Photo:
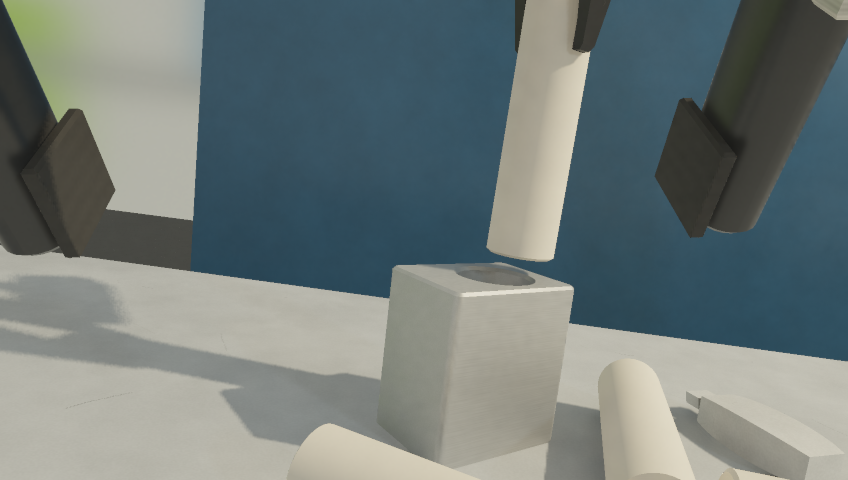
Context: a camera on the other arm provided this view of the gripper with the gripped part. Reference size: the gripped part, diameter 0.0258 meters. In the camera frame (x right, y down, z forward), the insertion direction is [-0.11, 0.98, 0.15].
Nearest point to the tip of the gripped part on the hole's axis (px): (497, 256)
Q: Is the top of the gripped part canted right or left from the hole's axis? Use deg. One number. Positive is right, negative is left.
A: 2
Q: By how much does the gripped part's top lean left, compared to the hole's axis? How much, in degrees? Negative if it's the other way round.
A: -2
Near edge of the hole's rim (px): (492, 283)
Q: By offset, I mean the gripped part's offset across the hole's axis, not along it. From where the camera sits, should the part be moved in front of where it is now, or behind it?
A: in front
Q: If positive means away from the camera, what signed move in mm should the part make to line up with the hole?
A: -10.1 mm
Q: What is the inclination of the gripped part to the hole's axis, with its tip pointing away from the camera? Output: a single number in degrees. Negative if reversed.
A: -1
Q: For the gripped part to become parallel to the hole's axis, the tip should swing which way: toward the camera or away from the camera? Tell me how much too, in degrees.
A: Away, 1 degree
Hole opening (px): (494, 275)
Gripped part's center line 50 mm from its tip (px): (541, 124)
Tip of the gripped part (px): (519, 254)
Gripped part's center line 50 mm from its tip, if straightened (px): (537, 123)
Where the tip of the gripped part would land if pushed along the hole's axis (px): (516, 273)
